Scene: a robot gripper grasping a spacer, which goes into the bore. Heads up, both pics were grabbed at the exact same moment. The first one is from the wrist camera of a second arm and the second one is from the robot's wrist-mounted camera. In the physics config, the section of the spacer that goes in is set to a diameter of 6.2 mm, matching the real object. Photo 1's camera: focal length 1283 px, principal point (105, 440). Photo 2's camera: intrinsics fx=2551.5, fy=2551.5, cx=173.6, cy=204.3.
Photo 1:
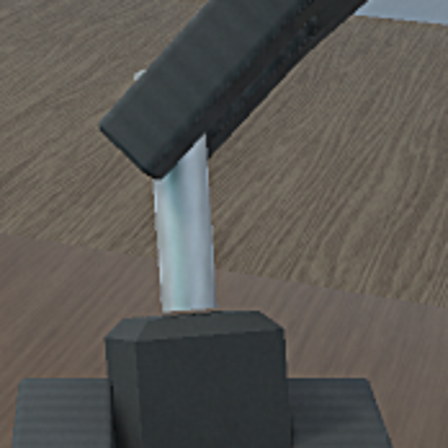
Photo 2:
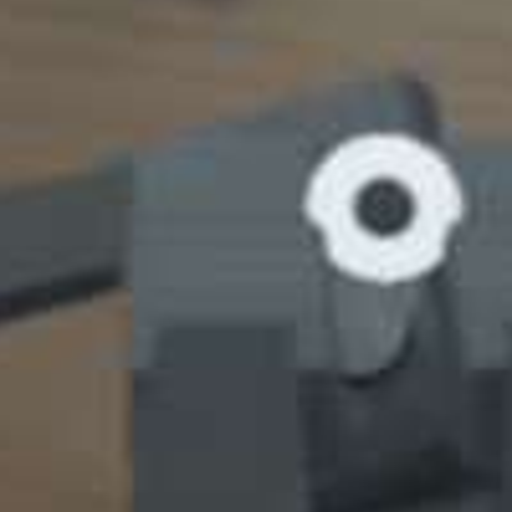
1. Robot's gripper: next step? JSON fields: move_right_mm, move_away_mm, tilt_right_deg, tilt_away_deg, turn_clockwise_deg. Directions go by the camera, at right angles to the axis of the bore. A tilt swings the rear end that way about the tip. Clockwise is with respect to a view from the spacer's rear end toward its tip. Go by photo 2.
{"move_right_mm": 0.0, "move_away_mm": 0.0, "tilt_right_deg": 0, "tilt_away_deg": 0, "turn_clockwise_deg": 0}
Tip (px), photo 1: (189, 309)
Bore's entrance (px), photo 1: (189, 314)
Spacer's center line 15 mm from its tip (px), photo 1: (180, 174)
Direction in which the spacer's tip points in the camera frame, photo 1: [0.08, 0.99, 0.11]
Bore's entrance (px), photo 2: (357, 331)
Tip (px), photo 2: (357, 329)
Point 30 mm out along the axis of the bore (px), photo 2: (388, 188)
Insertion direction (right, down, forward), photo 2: [0.01, 0.31, 0.95]
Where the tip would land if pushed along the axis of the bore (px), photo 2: (357, 331)
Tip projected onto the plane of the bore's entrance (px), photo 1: (190, 314)
